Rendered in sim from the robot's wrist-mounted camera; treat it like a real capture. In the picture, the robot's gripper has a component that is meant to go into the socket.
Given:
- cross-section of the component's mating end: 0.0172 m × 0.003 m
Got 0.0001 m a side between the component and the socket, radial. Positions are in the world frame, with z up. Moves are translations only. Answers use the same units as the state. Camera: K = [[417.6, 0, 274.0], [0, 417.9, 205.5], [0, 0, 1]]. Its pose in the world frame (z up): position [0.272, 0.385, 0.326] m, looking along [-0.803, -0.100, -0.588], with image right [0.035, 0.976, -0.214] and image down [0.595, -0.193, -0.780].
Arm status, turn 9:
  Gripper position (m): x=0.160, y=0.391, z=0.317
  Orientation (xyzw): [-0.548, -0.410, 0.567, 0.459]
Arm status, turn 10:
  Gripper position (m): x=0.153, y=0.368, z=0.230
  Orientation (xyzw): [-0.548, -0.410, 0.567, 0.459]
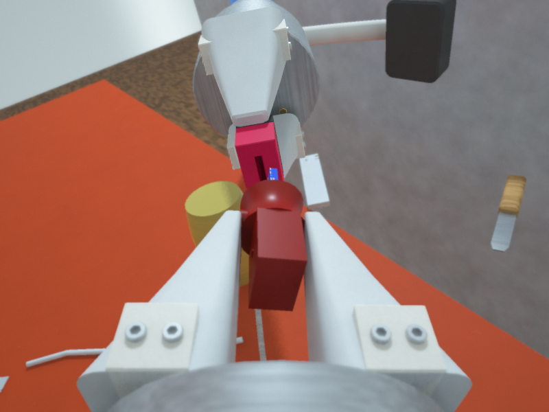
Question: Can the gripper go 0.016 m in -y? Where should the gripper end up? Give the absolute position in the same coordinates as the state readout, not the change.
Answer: x=0.153, y=0.352, z=0.230
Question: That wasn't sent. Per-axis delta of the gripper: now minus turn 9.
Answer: x=-0.007, y=-0.023, z=-0.087
